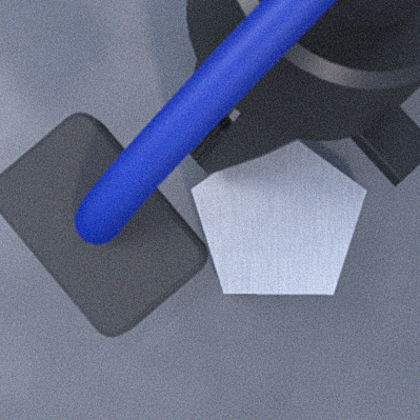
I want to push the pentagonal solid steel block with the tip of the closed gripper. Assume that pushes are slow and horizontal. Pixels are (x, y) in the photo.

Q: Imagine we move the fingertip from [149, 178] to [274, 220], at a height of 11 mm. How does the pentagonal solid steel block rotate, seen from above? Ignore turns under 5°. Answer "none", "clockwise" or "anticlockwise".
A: none
